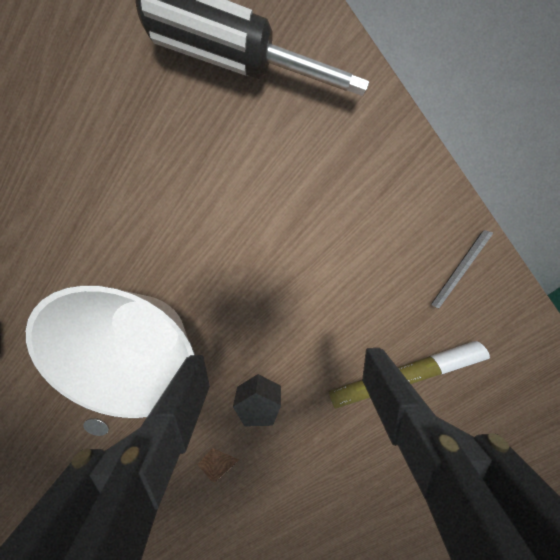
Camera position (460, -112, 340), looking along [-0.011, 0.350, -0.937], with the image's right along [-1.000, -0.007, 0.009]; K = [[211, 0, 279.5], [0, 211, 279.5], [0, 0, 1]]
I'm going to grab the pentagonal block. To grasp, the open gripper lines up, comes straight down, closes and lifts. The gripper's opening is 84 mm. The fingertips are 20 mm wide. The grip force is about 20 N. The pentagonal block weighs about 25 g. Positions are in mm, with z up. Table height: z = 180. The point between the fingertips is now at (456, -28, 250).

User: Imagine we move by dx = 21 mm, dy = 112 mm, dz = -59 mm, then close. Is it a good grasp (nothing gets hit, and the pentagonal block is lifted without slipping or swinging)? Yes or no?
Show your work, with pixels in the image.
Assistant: Open fingertips: (217, 414) and (302, 411)
Their height above the table: 11 mm
Way in: clear.
The fingers overlap it by 11 mm from their tips.
Width at the pads: 34 mm
Once gripped, the pads press on it about 20° from head-on.
Weight: about 25 g
Center of mass: (258, 401), 14 mm horizontally from the middle of where it's gripped
The pads can hold that.
Answer: Yes
